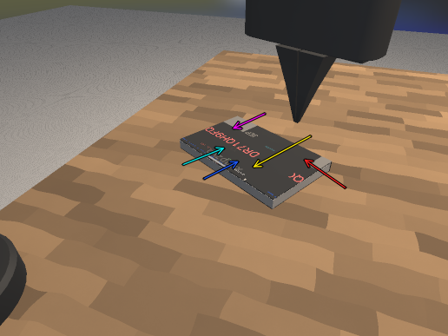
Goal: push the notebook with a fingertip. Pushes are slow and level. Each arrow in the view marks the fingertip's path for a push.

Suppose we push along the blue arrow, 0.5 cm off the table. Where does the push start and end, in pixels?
From (204, 178) to (237, 161)

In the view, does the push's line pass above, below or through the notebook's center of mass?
Through it

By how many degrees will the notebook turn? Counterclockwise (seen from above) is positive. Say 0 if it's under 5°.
0
